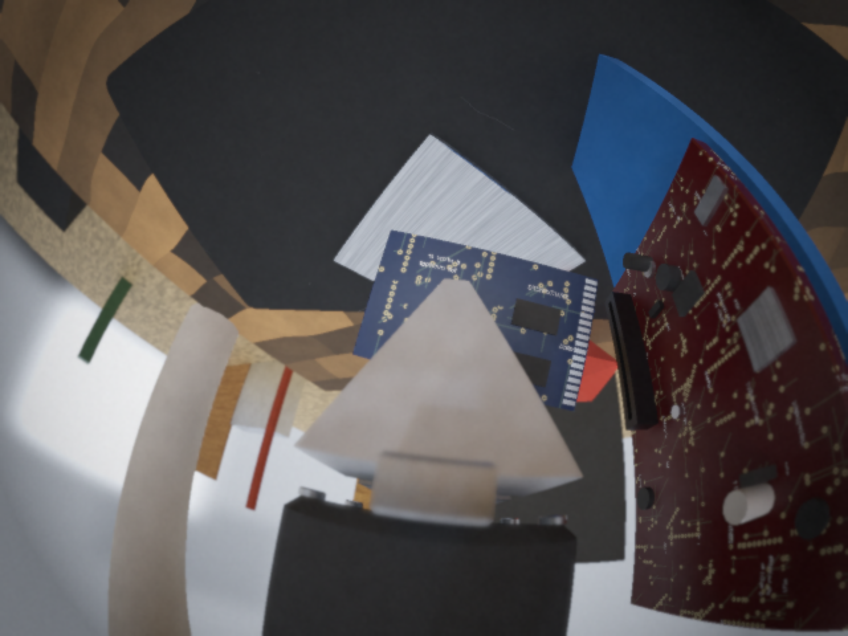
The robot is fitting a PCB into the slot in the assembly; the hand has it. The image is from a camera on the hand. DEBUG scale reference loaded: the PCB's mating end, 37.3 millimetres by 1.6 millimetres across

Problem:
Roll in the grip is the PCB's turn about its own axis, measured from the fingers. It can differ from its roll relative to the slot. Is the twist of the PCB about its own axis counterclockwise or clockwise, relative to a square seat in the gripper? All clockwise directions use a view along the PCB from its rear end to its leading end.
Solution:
Clockwise

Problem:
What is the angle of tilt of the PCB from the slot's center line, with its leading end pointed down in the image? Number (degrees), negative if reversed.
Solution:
8.8

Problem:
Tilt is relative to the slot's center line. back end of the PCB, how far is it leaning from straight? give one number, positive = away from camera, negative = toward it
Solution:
+2.8°

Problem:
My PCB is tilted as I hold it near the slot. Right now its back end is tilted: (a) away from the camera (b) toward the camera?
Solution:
a

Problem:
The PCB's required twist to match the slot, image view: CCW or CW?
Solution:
CCW

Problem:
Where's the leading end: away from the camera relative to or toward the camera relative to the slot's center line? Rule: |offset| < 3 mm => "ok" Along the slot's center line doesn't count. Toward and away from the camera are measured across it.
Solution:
ok

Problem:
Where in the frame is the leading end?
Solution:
(588, 344)

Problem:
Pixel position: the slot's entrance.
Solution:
(621, 355)

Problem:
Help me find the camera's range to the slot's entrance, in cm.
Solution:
9.9 cm

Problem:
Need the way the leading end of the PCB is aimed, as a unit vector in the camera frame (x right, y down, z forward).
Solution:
[0.96, 0.24, -0.14]

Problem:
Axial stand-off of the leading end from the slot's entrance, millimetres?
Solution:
11 mm

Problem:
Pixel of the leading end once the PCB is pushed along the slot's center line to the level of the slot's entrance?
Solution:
(620, 346)

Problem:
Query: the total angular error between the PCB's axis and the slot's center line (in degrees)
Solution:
9.2 deg
